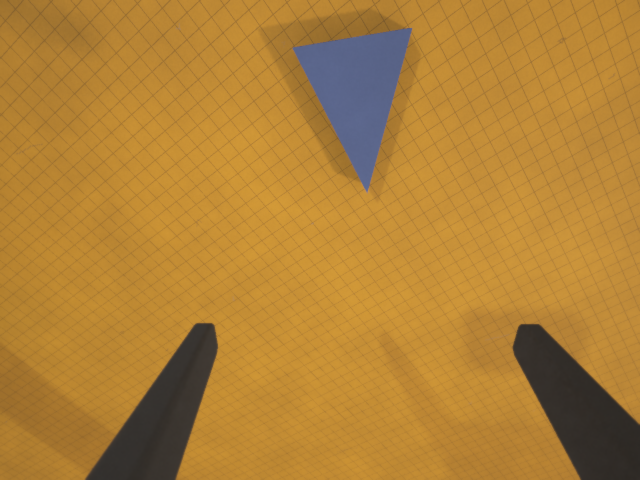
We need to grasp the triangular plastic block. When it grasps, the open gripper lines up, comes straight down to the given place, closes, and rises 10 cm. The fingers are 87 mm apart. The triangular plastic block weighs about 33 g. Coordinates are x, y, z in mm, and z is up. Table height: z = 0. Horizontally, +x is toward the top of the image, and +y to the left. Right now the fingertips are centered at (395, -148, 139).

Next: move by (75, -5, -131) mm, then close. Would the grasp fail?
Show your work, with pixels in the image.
Open fingertips: (274, 42) and (449, 39)
Their height above the table: 8 mm
Way in: clear.
The fingers overlap it by 8 mm from their tips.
Width at the pads: 57 mm
Once gripped, the pads press on it head-on.
Weight: about 33 g
Center of mass: (356, 94), 25 mm horizontally from the middle of where it's gripped
The pads can hold that.
Answer: No.

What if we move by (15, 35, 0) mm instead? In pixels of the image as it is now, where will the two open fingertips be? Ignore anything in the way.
(83, 293) and (397, 293)

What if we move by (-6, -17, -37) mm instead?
(285, 282) and (514, 283)

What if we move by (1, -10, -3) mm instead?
(249, 327) and (545, 328)

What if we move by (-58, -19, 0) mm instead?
(287, 459) and (530, 462)

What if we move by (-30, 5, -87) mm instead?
(255, 267) and (422, 267)

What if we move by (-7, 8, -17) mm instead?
(209, 316) and (465, 317)

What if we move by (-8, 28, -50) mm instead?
(182, 268) and (391, 268)
